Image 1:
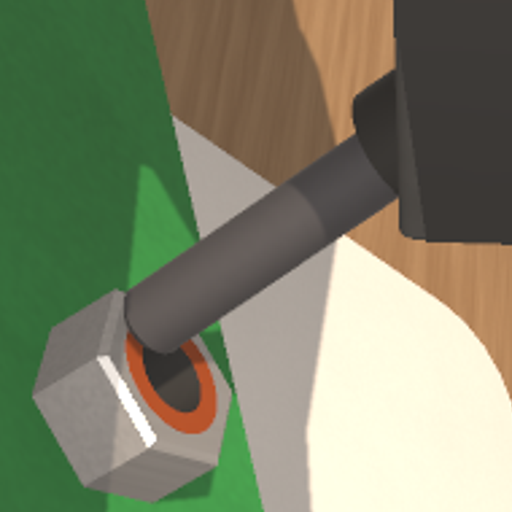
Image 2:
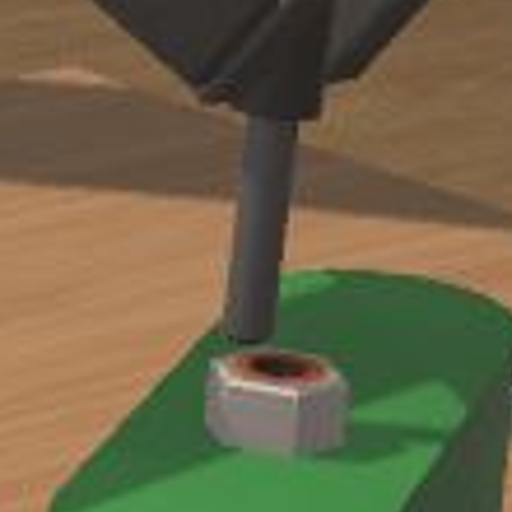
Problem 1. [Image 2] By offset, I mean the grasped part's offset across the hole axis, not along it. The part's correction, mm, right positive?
2.7 mm

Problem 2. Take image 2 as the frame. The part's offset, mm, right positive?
-2.7 mm

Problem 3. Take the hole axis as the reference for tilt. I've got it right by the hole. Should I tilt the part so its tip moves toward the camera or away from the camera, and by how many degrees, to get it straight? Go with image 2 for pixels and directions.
Tip away from the camera, 3°

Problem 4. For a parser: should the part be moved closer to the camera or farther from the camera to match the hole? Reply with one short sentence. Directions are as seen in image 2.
It should be moved closer to the camera.
